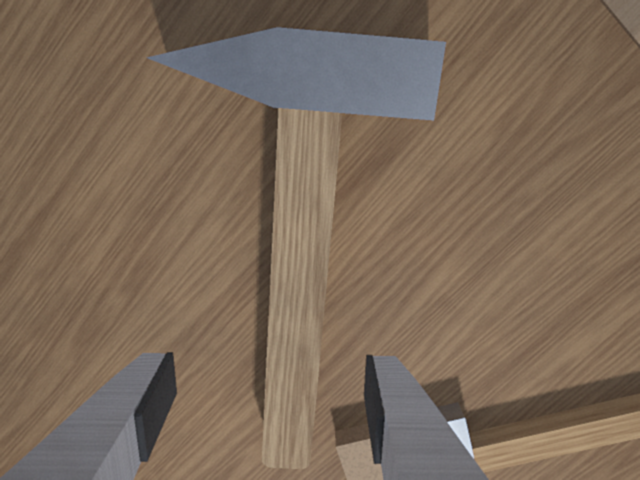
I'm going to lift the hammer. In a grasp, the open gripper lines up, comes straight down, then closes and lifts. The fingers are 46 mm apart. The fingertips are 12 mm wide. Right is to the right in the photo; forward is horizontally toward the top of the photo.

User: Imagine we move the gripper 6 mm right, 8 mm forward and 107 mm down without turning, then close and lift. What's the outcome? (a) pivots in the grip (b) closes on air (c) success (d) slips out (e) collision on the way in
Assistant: a

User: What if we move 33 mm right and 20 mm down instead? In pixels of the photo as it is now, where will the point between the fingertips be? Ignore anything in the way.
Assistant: (394, 331)

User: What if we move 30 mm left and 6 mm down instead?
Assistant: (156, 359)
